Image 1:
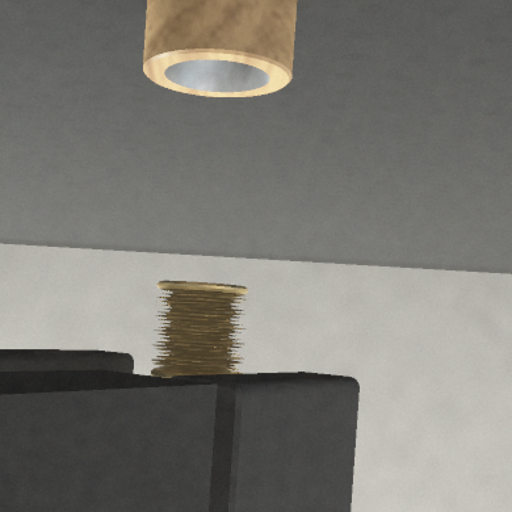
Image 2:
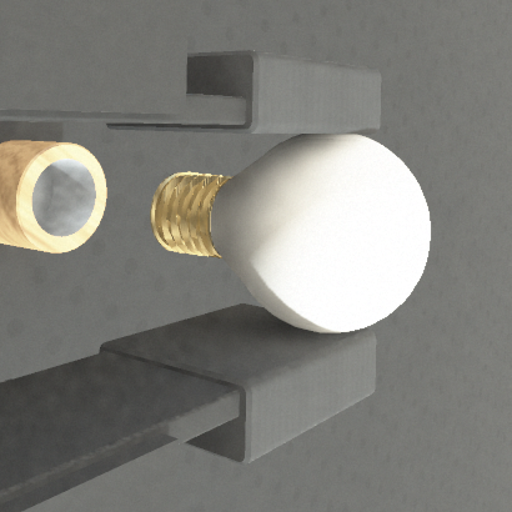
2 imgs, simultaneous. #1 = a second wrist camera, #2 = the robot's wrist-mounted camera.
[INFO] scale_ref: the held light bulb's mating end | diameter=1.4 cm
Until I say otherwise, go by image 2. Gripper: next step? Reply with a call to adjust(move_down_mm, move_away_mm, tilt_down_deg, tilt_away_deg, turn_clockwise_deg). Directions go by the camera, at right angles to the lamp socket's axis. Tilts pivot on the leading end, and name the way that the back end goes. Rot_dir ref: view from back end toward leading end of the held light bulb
adjust(-0.1, -0.1, 0, 0, 0)

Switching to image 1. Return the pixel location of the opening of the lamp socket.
[216, 77]

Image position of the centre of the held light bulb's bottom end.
[202, 284]

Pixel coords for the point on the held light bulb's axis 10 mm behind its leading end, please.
[198, 351]

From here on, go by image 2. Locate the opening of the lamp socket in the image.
[65, 197]

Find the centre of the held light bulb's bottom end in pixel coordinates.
[176, 211]

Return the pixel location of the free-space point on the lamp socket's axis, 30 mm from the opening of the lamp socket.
[174, 210]

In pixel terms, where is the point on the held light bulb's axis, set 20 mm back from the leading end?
[267, 222]

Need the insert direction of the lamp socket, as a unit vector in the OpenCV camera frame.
[-0.81, -0.01, 0.59]

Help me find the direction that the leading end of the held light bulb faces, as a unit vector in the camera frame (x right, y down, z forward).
[-0.81, -0.01, 0.58]

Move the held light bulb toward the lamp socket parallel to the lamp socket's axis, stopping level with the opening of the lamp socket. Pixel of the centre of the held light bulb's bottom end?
[65, 198]

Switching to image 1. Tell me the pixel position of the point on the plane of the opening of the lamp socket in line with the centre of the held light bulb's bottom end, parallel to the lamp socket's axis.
[216, 77]
